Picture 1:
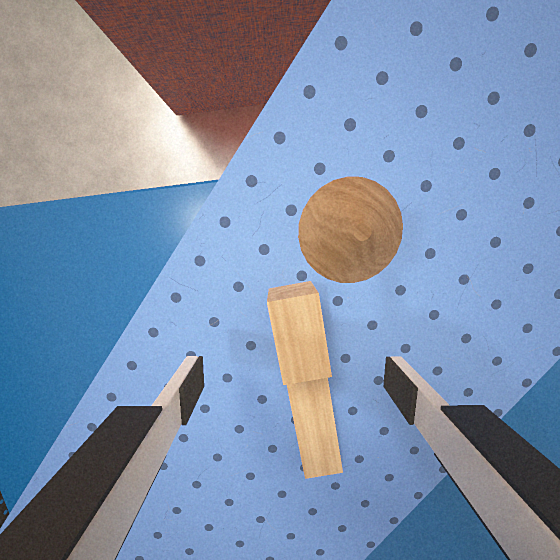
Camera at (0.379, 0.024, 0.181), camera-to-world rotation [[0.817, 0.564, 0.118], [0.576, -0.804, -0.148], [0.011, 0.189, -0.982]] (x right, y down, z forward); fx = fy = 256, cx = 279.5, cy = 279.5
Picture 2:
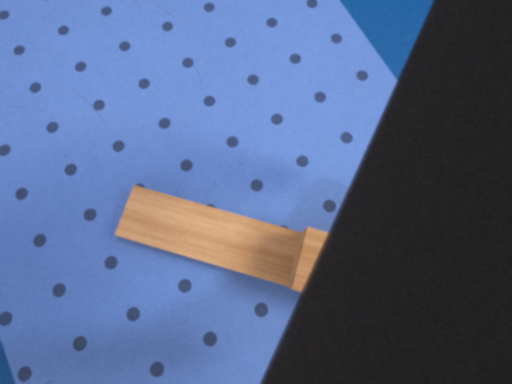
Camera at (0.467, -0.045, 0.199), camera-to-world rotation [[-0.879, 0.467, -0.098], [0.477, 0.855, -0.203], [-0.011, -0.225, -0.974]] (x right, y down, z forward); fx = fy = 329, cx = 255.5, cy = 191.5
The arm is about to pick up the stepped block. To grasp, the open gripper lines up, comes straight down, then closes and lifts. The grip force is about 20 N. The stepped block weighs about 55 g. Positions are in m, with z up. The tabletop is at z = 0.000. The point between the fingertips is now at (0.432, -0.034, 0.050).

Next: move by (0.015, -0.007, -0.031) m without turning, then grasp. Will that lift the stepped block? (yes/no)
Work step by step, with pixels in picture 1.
Open fingertips: (230, 366) and (376, 366)
Their height above the table: 0.020 m
Way in: clear.
The fingers overlap it by 0.017 m from their tips.
Width at the pads: 0.032 m
Once gripped, the pads press on it about 5° from head-on.
Weight: about 55 g
Center of mass: (303, 361), 0.002 m horizontally from the middle of where it's gripped
The pads can hold that.
Answer: yes

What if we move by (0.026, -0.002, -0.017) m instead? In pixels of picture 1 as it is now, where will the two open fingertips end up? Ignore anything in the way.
(243, 380) and (401, 380)

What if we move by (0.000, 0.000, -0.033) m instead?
(217, 345) and (364, 345)

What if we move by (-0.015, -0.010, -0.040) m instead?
(194, 340) and (336, 340)

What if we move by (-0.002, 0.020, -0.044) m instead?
(233, 316) and (374, 316)
